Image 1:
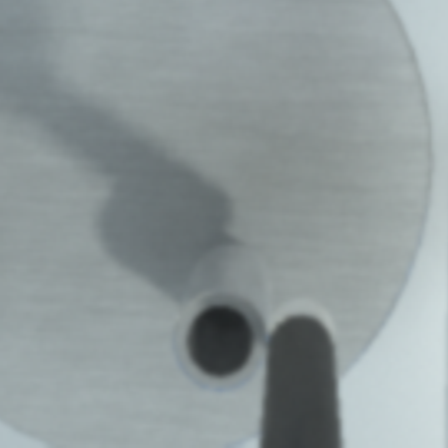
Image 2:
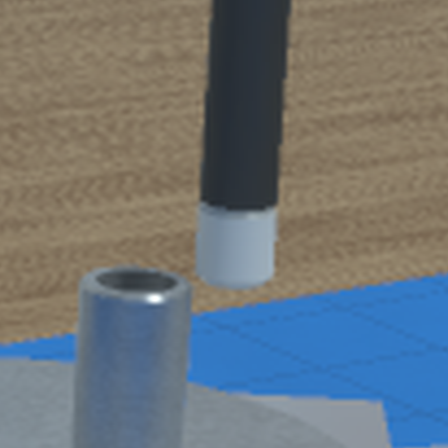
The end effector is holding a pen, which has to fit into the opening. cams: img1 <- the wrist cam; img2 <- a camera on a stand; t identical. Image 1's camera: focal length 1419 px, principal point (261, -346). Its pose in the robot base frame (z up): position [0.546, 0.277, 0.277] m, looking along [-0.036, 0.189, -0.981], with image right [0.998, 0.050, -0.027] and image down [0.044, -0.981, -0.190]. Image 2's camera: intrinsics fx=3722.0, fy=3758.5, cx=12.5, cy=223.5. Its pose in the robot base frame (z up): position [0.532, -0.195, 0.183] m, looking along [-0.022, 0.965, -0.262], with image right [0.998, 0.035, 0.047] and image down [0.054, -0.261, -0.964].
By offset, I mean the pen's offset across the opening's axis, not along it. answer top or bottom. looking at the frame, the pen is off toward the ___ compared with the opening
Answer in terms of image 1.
top
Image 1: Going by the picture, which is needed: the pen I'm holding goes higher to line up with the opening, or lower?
lower
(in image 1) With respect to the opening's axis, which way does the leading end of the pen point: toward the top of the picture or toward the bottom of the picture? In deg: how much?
0°
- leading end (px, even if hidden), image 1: (301, 331)
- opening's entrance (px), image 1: (220, 340)
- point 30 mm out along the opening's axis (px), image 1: (206, 412)
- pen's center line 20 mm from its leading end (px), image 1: (301, 375)
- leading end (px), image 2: (233, 280)
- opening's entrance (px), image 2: (136, 281)
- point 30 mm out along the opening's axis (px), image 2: (151, 26)
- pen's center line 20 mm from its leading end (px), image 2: (243, 112)
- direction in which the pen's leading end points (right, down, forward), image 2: [-0.05, 0.96, 0.26]
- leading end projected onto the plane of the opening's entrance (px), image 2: (233, 281)
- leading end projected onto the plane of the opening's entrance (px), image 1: (301, 330)
